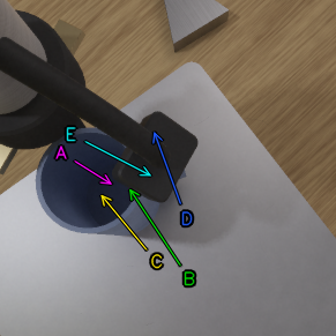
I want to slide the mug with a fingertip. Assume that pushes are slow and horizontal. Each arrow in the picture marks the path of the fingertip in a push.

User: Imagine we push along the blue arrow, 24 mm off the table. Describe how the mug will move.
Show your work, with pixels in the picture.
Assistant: The push goes from [180, 203] to [154, 133].
In the picture, it goes mostly up.
The center of mass is at [117, 188]. Projected to the push's height, it's at [122, 191].
The push's line passes right of the center of mass.
Pushing up, right of the center of mass, turns it counterclockwise.
Answer: It slides, and turns counterclockwise by about 50° (seen from above).
